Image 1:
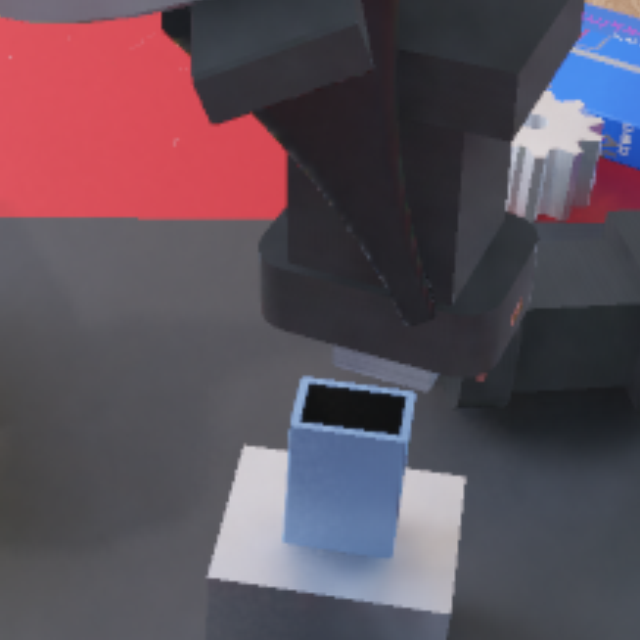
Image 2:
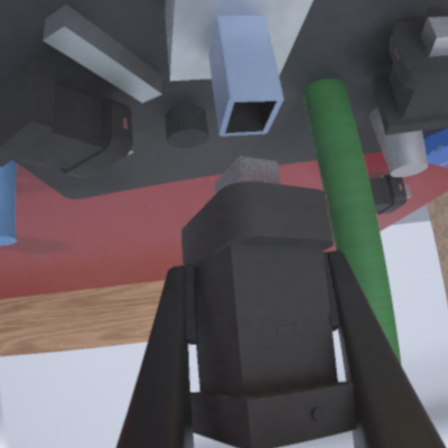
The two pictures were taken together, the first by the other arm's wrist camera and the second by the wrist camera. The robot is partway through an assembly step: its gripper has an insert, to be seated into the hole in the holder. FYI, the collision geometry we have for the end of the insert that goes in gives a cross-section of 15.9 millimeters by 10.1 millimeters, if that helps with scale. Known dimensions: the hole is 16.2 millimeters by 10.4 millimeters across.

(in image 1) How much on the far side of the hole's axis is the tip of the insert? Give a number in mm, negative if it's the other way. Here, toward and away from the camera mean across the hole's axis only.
-2

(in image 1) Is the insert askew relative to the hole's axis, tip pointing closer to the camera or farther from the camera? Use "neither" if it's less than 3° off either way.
farther

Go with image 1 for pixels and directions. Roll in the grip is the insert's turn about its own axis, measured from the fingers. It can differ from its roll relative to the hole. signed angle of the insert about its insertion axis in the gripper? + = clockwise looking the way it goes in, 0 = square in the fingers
+28°

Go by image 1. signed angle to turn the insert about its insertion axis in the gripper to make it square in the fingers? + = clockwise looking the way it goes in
-28°

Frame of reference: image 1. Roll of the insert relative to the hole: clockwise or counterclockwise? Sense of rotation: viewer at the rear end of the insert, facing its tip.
clockwise

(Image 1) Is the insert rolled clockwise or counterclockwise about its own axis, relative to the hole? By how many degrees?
clockwise, 16°

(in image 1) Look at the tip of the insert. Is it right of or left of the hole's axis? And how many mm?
right, 5 mm

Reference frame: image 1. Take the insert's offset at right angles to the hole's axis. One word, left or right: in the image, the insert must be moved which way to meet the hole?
left

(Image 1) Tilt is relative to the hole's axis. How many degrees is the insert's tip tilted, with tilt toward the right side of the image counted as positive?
4°

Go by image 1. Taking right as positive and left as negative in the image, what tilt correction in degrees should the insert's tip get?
-4°

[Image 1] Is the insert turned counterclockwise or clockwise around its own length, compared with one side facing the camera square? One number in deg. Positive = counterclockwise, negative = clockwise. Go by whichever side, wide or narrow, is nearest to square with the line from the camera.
-21
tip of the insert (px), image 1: (393, 360)
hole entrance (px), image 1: (353, 408)
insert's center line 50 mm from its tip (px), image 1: (404, 75)
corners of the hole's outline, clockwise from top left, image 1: (309, 382), (406, 396), (400, 435), (299, 421)
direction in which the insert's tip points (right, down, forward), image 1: [0.04, 0.71, 0.70]
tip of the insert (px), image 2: (244, 171)
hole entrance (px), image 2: (249, 117)
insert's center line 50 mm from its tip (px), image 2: (264, 377)
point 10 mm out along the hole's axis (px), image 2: (255, 153)
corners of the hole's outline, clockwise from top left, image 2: (234, 102), (277, 100), (262, 131), (224, 133)
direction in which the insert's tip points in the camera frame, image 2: [-0.09, -0.96, 0.26]
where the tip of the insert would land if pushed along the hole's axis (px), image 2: (237, 128)
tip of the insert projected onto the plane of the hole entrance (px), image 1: (385, 421)
